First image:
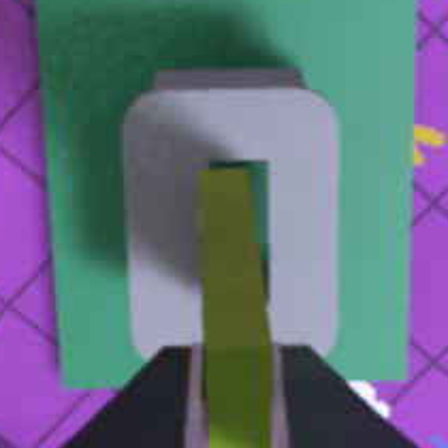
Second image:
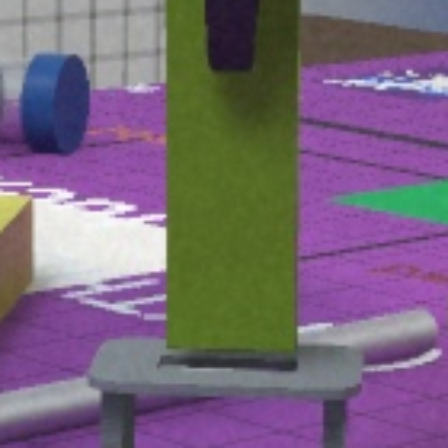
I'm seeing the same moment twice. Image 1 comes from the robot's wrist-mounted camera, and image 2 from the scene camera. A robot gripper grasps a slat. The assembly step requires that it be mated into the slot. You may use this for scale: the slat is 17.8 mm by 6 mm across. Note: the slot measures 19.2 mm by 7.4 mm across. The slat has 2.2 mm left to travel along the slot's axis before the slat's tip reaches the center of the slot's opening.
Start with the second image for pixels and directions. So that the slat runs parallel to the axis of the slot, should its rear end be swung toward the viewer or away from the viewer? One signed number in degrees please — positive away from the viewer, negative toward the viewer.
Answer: 1
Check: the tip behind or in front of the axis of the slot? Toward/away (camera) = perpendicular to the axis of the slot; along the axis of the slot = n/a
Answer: behind
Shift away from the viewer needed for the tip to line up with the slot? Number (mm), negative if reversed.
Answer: -2.0
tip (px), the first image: (224, 236)
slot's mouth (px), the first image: (239, 233)
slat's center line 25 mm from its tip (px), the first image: (230, 314)
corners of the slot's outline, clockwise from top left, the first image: (208, 161), (268, 159), (270, 303), (212, 304)
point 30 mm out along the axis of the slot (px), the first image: (244, 324)
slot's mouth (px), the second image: (228, 364)
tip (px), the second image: (232, 345)
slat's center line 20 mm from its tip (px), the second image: (232, 203)
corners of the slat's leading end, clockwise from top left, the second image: (170, 338), (297, 341), (295, 351), (166, 349)
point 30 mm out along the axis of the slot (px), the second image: (232, 148)
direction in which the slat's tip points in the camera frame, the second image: [0.00, 0.95, 0.31]
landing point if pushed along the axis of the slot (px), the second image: (231, 360)
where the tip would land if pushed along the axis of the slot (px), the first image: (224, 231)
